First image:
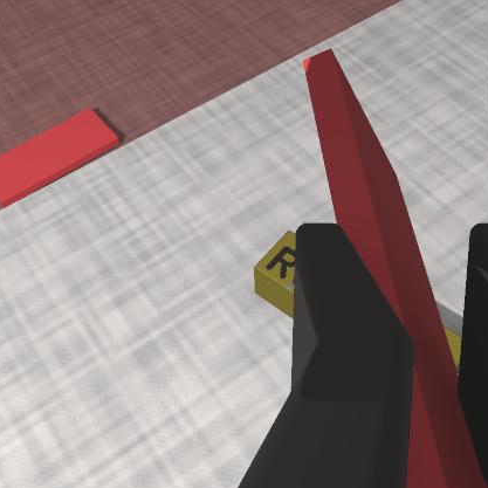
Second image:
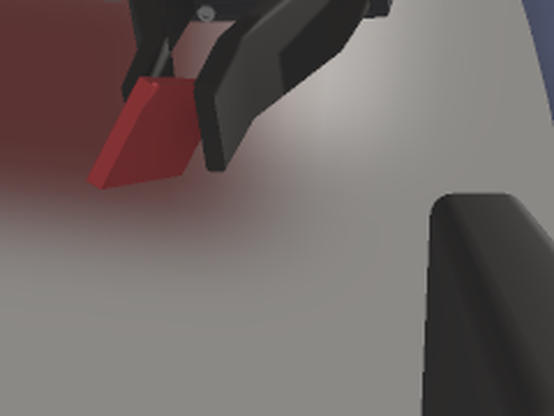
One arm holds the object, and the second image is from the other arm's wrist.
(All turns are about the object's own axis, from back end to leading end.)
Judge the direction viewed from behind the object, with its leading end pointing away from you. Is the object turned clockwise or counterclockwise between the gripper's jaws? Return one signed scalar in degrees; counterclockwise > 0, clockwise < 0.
29
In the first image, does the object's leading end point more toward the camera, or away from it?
Away
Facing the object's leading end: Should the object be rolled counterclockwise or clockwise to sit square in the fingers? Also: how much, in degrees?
Counterclockwise, 29 degrees
